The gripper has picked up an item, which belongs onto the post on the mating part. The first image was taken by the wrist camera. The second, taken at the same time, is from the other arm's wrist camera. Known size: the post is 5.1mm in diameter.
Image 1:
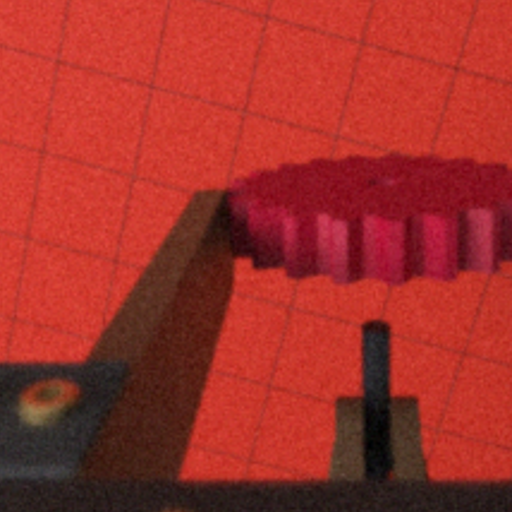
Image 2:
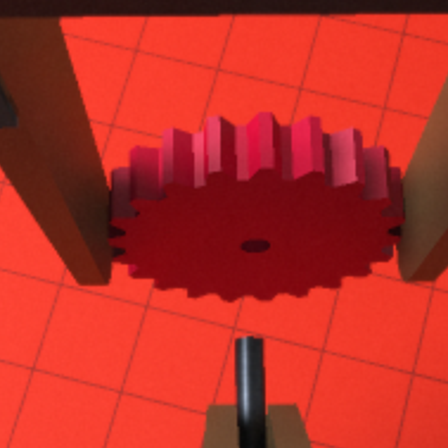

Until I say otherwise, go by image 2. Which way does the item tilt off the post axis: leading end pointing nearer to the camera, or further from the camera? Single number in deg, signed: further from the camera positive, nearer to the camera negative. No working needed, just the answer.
-6
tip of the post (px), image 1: (376, 326)
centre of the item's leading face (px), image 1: (383, 235)
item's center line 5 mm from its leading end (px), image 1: (383, 206)
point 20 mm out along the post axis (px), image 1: (375, 216)
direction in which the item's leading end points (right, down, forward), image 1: [0.03, 0.97, 0.23]
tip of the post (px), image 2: (249, 340)
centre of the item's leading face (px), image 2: (255, 246)
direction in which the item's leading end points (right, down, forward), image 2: [0.03, 0.97, -0.26]
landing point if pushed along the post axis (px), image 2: (257, 339)
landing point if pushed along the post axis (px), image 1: (383, 326)
